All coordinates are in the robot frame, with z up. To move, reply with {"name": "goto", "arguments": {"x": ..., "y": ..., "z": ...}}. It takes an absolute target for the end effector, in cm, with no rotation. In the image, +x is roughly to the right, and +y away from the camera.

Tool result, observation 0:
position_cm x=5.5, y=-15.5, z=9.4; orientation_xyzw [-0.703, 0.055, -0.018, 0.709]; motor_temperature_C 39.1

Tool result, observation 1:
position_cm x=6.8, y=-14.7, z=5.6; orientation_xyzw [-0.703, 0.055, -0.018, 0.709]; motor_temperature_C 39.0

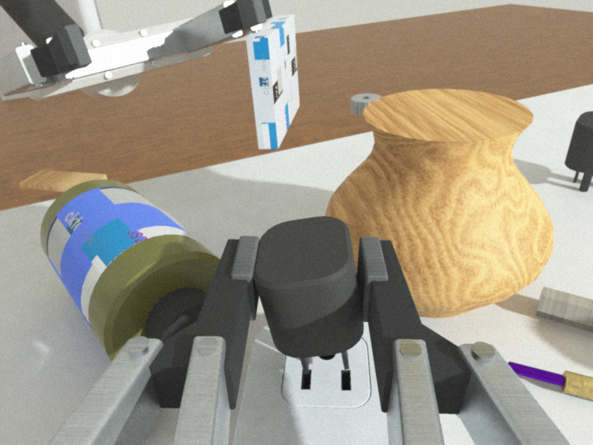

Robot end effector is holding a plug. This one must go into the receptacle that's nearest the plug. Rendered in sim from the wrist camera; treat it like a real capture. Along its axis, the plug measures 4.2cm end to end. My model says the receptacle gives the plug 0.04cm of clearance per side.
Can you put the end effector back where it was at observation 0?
{"name": "goto", "arguments": {"x": 5.5, "y": -15.5, "z": 9.4}}

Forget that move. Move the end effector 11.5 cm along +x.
{"name": "goto", "arguments": {"x": 18.3, "y": -14.7, "z": 5.6}}
